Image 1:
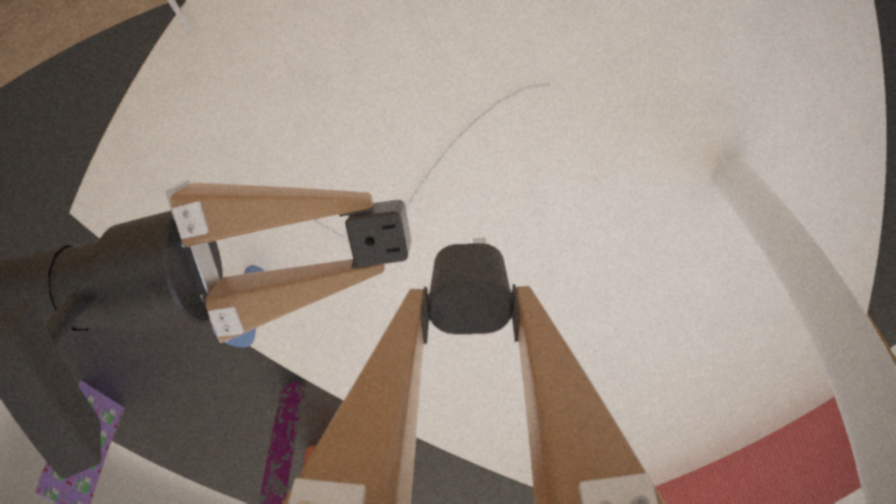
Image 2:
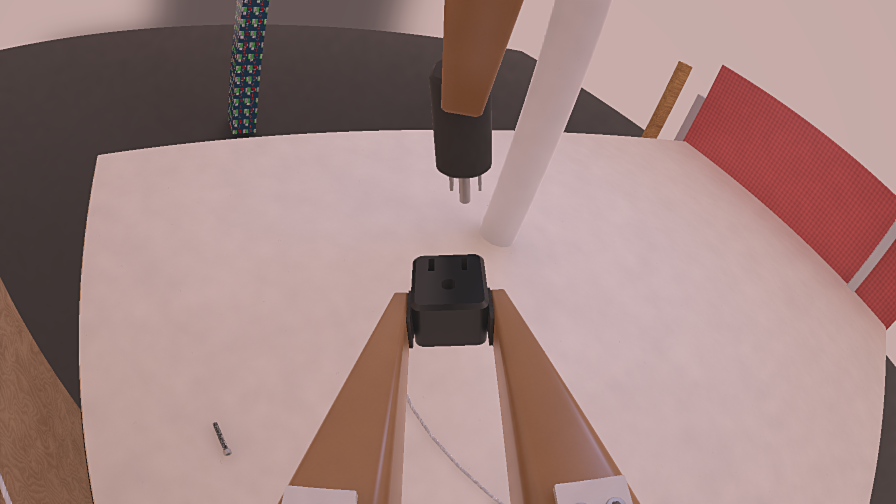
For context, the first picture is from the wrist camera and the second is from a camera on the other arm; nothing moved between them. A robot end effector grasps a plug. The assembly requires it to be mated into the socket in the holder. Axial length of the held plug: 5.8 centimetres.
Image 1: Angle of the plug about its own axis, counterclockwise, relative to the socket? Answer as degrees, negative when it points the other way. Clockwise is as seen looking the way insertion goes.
-5

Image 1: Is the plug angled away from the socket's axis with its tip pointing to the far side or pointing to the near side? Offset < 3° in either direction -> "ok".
ok

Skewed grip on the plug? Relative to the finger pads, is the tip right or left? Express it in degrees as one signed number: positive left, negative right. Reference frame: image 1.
0

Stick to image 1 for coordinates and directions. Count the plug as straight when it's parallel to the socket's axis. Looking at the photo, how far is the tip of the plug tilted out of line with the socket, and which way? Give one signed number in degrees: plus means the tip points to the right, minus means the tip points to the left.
2°

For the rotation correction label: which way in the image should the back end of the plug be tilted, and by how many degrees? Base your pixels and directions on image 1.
Right, 2°
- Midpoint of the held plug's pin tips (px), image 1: (468, 251)
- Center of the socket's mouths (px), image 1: (381, 239)
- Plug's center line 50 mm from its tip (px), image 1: (470, 300)
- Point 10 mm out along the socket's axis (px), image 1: (378, 247)
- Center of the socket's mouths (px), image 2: (448, 273)
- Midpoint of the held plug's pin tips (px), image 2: (465, 193)
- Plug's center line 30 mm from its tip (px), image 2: (463, 132)
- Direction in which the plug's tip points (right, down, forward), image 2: [0.06, 0.76, 0.65]
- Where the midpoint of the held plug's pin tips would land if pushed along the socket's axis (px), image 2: (465, 207)
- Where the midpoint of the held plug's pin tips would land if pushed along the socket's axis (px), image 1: (468, 245)
